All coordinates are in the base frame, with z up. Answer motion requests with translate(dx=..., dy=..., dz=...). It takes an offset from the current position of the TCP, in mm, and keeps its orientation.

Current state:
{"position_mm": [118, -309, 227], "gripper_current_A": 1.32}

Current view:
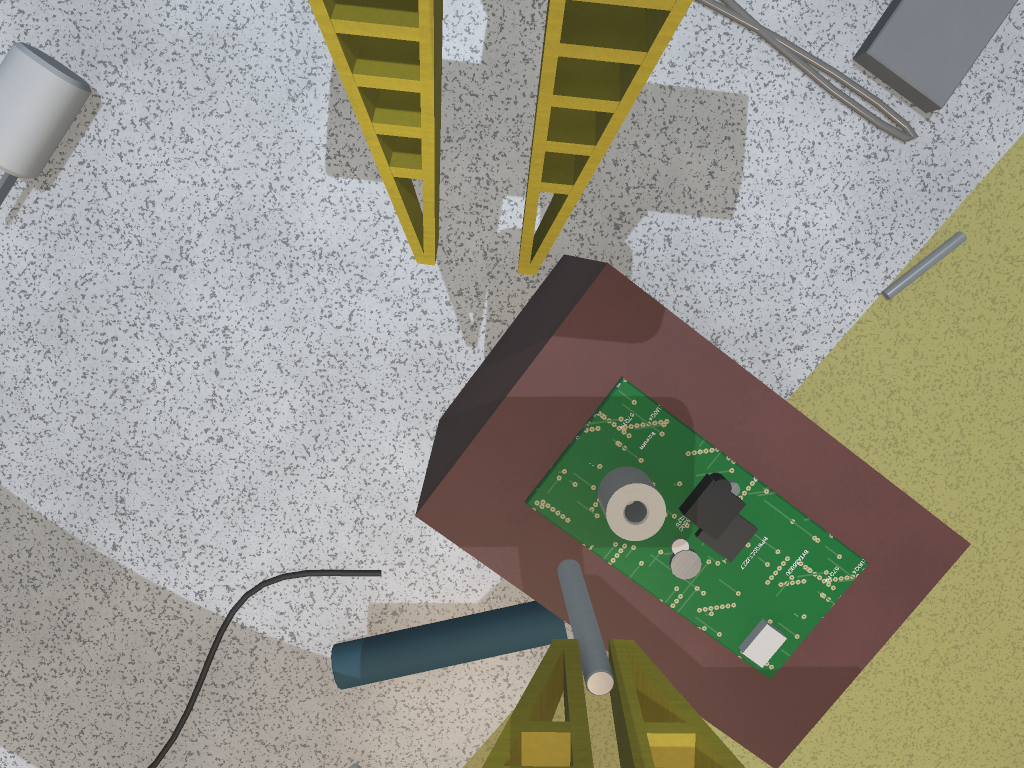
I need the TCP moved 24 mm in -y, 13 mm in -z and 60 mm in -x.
translate(dx=-60, dy=-24, dz=-13)
